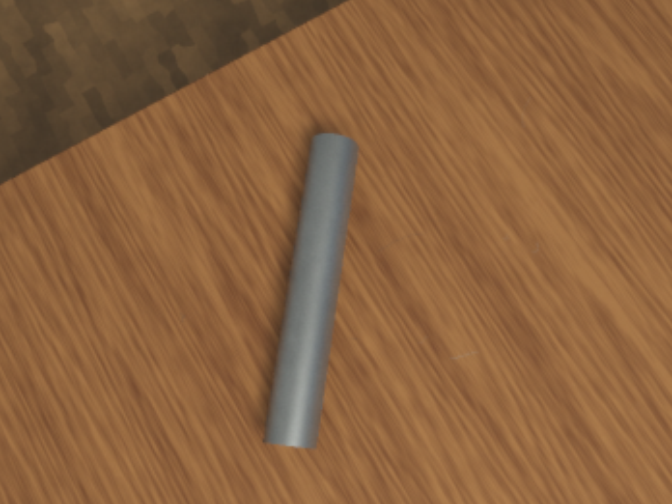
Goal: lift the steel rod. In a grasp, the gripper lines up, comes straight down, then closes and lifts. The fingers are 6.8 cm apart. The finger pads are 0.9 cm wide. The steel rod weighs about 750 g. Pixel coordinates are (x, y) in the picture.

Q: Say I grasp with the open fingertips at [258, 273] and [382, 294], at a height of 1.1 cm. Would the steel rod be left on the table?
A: No
